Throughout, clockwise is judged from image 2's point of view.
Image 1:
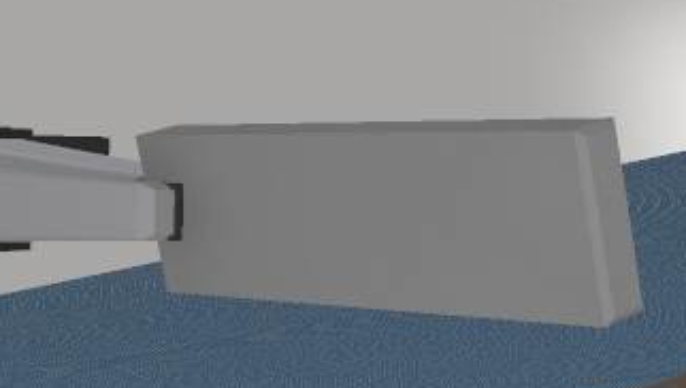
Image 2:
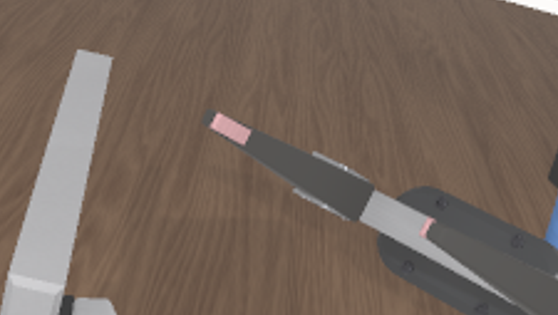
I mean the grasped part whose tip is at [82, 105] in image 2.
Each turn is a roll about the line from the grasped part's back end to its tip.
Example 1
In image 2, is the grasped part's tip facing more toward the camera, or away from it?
away
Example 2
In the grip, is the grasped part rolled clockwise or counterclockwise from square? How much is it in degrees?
14 deg clockwise
